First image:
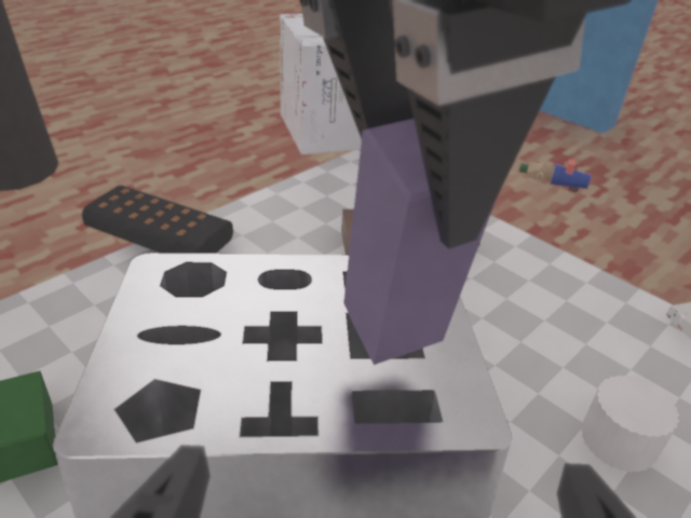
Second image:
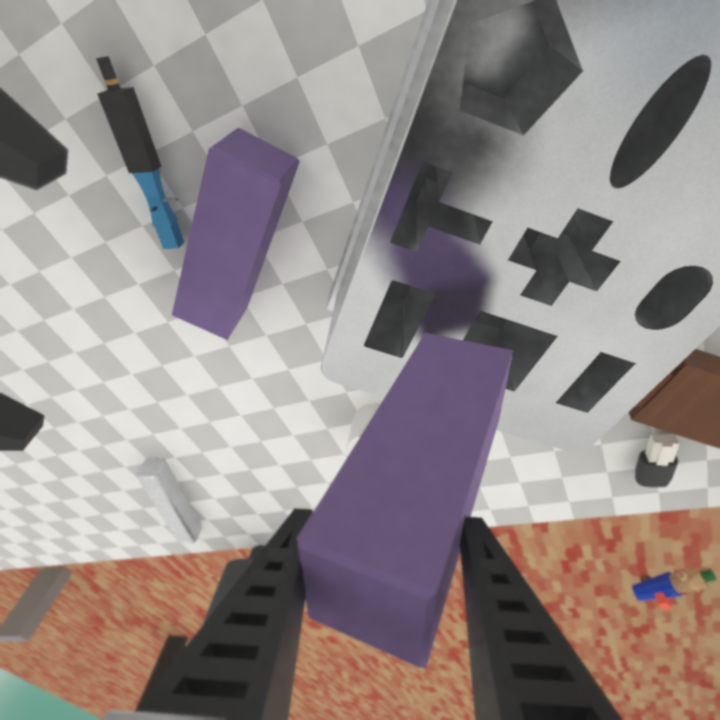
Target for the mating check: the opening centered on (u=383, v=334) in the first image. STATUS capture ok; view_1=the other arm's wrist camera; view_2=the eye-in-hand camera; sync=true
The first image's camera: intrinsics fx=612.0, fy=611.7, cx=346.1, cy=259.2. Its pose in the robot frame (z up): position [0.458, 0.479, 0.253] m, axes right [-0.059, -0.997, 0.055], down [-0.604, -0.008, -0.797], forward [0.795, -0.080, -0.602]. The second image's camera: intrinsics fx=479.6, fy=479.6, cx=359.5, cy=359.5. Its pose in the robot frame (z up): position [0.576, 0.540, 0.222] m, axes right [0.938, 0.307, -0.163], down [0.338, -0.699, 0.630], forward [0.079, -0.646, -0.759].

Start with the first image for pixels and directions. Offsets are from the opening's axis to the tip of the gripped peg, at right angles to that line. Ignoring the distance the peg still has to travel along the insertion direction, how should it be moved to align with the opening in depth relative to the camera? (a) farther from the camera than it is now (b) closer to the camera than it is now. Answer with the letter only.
a
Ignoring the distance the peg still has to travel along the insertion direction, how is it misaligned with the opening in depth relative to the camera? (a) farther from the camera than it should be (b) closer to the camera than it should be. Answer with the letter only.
b
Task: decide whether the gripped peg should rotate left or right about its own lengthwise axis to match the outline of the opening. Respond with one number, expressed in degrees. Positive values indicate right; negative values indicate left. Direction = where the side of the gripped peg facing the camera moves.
-20
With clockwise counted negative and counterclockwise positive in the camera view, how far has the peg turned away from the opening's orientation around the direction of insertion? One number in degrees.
+20°
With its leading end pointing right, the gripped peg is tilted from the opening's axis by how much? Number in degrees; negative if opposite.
-4
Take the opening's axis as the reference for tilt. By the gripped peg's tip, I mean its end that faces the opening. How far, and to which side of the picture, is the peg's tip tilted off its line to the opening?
4° to the left
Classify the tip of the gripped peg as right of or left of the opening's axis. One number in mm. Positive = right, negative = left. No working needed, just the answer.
2.8
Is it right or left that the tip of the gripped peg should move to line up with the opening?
Left
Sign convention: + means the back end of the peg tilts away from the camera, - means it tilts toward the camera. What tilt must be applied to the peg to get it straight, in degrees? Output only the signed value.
+19
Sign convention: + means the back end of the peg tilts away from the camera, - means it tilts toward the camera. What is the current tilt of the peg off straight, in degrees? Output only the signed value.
-19
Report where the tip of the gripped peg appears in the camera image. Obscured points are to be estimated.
(391, 323)
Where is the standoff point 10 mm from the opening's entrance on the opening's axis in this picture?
(385, 315)
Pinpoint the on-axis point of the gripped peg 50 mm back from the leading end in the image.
(412, 236)
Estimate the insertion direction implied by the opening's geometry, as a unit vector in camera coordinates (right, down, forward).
[-0.05, 0.84, 0.54]
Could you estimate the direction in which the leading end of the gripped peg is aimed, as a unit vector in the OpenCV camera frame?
[-0.07, 0.61, 0.79]
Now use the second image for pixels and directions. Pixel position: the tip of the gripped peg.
(463, 375)
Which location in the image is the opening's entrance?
(498, 353)
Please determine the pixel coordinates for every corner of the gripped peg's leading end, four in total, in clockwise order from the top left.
(429, 334), (509, 351), (496, 414), (424, 395)
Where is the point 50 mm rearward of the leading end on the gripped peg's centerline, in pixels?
(417, 482)
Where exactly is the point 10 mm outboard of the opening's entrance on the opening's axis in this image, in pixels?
(502, 372)
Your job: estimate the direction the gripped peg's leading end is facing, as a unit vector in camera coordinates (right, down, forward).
[0.40, -0.52, 0.75]
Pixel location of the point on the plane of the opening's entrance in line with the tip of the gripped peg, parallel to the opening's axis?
(460, 341)
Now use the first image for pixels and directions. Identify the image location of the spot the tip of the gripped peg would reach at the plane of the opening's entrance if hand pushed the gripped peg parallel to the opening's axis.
(387, 360)
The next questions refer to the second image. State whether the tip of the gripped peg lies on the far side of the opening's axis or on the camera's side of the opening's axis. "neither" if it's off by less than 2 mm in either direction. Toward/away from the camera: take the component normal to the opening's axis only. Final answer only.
Camera's side
